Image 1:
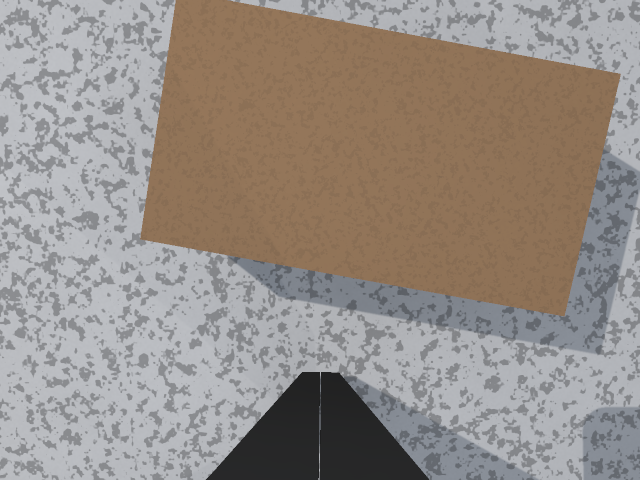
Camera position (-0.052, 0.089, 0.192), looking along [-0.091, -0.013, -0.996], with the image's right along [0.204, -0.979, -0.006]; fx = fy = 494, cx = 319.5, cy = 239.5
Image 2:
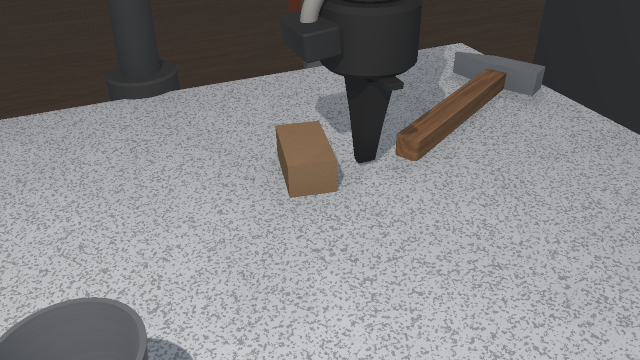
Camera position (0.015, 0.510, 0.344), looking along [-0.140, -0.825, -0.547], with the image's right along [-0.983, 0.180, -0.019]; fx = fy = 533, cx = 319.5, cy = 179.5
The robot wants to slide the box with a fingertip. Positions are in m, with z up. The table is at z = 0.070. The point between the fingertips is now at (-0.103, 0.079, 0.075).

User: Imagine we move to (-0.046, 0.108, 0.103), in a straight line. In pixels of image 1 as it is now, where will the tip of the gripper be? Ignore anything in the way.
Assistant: (226, 136)

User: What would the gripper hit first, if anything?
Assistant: The box

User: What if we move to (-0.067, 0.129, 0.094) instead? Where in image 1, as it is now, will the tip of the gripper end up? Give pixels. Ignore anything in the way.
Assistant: (107, 228)
